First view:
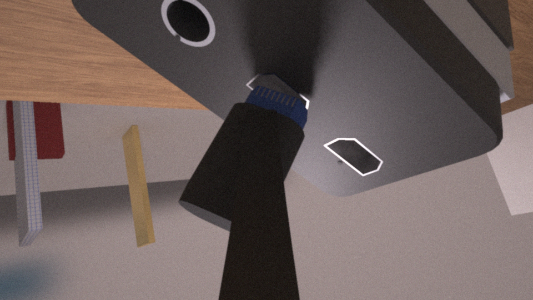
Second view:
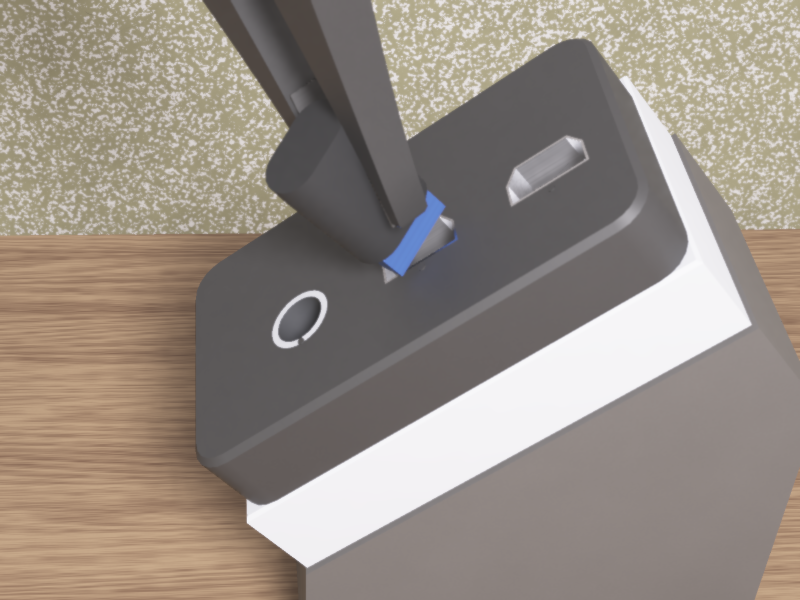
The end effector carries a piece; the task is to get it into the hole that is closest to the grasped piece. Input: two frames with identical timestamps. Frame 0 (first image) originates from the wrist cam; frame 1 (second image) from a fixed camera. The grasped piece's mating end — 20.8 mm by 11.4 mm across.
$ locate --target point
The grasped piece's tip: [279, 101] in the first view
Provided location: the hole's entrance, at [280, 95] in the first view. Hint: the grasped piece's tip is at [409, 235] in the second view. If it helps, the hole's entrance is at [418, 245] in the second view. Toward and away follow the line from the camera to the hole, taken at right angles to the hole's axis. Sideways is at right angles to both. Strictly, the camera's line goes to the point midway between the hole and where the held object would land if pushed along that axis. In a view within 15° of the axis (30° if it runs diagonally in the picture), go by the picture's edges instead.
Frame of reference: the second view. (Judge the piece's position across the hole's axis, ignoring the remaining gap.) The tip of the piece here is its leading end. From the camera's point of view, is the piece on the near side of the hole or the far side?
The far side.

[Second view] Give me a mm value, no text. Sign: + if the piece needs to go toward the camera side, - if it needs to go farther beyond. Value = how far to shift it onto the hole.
0.9

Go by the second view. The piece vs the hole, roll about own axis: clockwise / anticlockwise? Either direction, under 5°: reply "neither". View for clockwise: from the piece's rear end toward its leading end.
anticlockwise

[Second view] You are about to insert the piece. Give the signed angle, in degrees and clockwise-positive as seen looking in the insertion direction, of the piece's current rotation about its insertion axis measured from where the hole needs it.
-37°

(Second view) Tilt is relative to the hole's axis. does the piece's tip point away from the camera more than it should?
yes

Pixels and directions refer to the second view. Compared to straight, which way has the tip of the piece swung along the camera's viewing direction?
Away from the camera
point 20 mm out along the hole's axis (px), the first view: [262, 138]
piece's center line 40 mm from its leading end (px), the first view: [224, 204]
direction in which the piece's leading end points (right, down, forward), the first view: [0.42, -0.82, 0.40]
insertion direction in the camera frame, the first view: [0.31, -0.77, 0.56]
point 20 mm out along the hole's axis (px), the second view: [371, 198]
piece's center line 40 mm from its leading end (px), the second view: [317, 157]
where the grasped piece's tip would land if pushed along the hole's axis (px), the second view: [417, 243]
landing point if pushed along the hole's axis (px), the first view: [282, 94]
